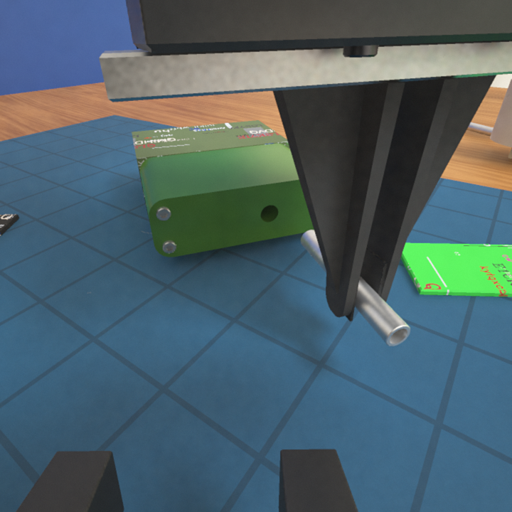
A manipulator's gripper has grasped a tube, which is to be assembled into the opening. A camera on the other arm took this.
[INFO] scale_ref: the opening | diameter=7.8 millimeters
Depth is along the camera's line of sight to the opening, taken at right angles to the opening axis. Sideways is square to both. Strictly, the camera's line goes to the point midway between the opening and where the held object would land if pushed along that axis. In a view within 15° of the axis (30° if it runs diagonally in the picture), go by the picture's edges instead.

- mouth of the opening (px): (269, 213)
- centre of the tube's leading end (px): (309, 238)
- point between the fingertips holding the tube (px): (353, 307)
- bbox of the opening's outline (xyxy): [260, 205, 278, 222]
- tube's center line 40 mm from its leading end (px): (379, 315)
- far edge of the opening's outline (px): (274, 219)
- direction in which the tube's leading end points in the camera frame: [-0.32, -0.53, 0.79]
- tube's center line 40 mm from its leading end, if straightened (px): (379, 315)
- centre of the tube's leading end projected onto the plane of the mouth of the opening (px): (278, 204)
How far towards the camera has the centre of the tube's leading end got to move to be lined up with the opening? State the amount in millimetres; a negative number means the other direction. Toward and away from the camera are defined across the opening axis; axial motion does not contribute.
-0.7
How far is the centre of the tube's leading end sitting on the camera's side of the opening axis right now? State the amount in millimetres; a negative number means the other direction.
0.7
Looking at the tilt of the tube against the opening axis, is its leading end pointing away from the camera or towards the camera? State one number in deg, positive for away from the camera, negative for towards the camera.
0.0
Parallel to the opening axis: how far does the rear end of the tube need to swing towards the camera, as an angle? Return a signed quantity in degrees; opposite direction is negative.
0.0
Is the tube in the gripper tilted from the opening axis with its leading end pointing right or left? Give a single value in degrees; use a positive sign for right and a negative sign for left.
0.0
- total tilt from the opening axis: 0.0 degrees
